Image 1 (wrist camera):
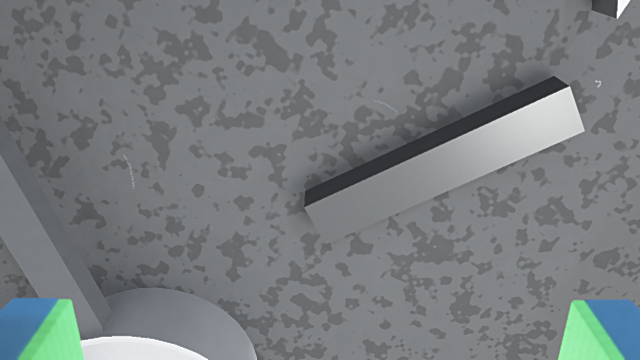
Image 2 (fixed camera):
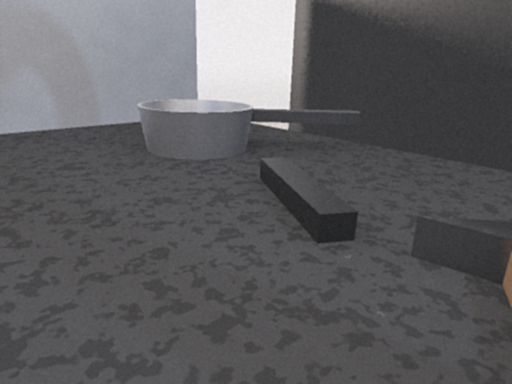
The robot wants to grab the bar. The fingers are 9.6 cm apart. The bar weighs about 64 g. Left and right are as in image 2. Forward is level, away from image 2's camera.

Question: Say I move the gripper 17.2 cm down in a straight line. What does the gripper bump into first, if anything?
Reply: Nothing
